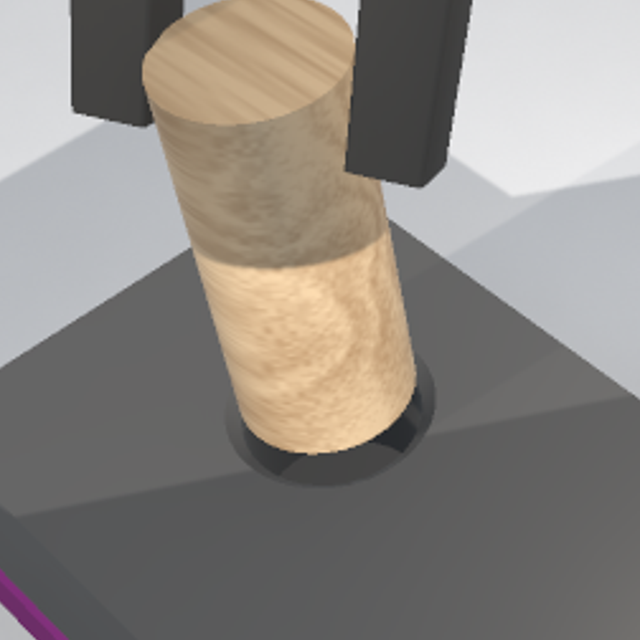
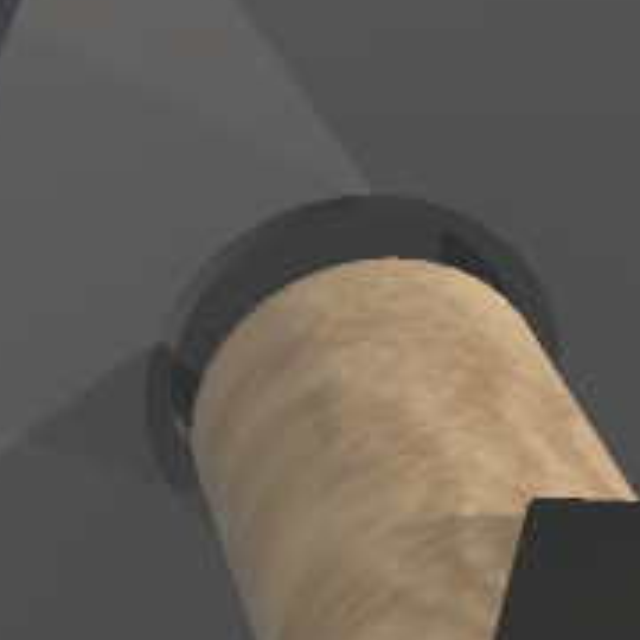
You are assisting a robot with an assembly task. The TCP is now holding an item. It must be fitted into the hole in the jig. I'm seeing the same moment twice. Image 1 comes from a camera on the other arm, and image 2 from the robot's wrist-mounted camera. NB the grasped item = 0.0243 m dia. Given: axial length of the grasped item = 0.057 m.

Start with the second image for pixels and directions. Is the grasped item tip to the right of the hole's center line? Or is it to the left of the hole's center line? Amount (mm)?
0.1 mm left

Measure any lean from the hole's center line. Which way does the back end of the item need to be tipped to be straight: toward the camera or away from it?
The back end needs to be tipped toward the camera.

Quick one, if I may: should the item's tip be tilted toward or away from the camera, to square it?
Away

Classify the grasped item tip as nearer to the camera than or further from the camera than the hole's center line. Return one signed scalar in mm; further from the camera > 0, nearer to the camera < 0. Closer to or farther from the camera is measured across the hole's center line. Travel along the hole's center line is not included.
0.1
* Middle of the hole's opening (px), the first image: (331, 403)
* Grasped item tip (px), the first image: (327, 383)
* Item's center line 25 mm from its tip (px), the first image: (296, 254)
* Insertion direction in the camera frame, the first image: [-0.02, 0.73, 0.68]
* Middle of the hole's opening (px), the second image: (360, 389)
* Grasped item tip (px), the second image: (375, 418)
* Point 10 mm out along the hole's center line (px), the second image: (397, 457)
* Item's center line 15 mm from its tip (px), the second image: (434, 539)
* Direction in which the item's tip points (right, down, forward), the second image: [-0.41, -0.54, 0.74]
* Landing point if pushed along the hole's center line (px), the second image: (360, 390)
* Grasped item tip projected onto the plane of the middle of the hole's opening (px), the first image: (330, 403)

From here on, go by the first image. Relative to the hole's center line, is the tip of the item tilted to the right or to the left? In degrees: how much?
2.8° right

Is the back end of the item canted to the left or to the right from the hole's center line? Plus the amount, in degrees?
2.8° left
